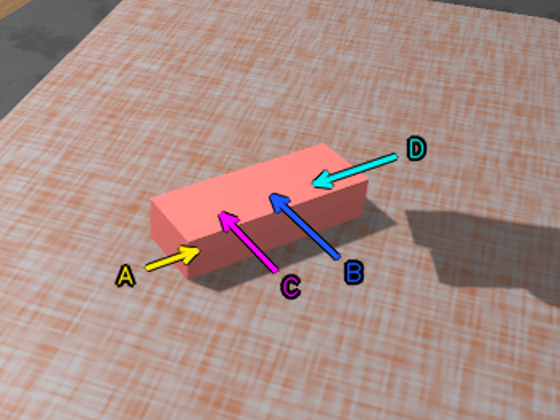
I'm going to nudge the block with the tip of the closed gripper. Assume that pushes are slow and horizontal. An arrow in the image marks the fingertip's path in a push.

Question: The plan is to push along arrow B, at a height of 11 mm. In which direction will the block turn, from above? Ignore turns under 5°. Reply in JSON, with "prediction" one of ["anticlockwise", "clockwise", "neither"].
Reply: {"prediction": "anticlockwise"}
